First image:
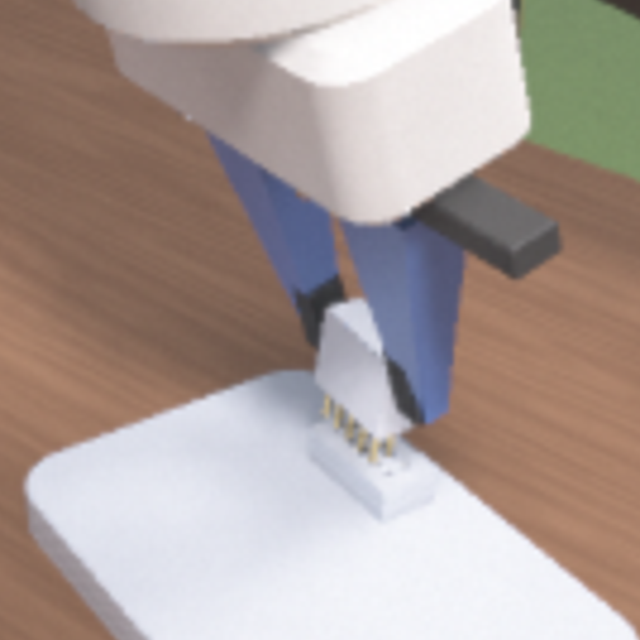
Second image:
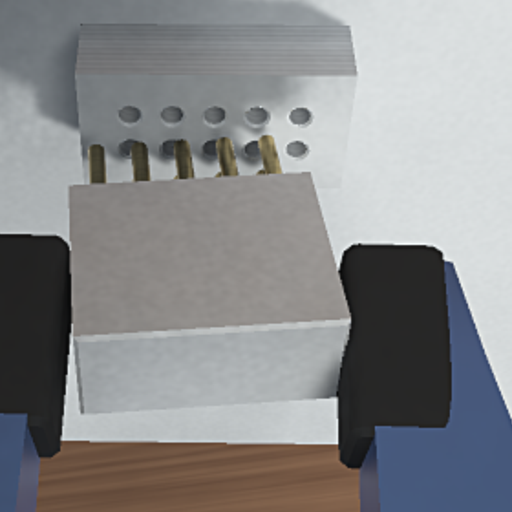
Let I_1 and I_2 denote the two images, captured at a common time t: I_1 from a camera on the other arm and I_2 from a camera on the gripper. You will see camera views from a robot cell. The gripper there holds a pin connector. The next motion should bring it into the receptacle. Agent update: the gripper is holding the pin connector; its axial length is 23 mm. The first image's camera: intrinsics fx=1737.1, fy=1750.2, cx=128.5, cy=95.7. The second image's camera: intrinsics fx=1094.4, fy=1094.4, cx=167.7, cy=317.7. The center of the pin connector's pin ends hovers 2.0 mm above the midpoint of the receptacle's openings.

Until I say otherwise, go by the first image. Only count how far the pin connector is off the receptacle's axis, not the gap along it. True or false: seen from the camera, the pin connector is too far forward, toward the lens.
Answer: False

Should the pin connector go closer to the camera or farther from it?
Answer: Closer

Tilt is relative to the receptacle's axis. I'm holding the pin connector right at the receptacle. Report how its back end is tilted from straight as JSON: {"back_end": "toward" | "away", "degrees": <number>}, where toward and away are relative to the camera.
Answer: {"back_end": "toward", "degrees": 2}

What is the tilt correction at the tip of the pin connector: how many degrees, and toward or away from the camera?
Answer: 2° toward the camera

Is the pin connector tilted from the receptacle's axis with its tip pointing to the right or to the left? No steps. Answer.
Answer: left

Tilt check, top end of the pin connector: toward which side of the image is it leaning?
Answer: Right

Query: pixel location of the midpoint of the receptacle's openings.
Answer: [371, 448]

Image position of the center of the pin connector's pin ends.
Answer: [356, 434]

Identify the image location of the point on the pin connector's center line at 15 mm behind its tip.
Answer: [368, 368]

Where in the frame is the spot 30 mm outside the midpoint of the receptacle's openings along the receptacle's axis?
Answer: [378, 306]

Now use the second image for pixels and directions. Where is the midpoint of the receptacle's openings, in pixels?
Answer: [214, 133]

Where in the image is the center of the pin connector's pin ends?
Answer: [181, 163]

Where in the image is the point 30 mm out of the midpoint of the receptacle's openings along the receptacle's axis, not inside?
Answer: [217, 429]

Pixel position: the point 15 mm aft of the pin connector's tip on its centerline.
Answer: [199, 287]

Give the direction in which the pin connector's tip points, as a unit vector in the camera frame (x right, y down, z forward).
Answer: [-0.08, -0.71, 0.70]

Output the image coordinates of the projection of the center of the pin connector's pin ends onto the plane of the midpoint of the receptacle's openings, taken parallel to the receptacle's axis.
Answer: [181, 147]

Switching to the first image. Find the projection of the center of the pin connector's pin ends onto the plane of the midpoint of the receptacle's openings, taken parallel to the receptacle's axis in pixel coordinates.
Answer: [356, 443]

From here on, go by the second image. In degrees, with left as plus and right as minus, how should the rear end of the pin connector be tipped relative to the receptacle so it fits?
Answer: +6°

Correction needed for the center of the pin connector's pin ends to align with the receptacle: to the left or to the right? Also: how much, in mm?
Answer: 3 mm right

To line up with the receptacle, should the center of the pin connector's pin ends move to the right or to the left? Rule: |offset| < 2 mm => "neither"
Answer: right
